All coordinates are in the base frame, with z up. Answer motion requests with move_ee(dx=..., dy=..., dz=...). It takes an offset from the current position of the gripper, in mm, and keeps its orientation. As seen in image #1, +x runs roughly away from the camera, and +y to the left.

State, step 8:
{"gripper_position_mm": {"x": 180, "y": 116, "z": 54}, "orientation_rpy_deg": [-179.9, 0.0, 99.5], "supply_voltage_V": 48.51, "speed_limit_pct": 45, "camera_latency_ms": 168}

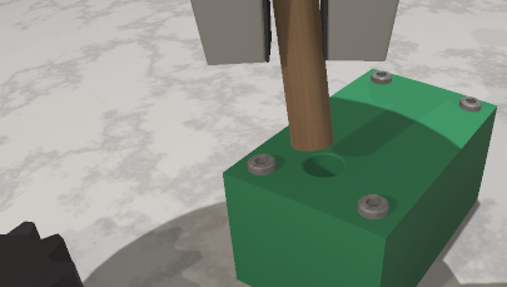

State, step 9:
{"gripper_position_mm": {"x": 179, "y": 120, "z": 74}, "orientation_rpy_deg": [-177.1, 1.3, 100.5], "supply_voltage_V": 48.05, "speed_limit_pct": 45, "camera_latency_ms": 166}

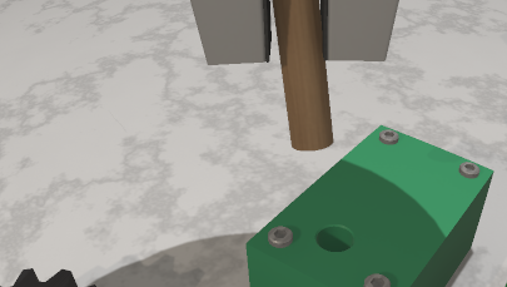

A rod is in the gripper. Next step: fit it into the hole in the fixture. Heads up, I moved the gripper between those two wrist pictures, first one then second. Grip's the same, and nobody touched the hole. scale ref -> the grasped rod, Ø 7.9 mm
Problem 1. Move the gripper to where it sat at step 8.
move_ee(dx=1, dy=-4, dz=-20)
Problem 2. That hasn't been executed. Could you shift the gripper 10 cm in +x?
move_ee(dx=100, dy=0, dz=0)
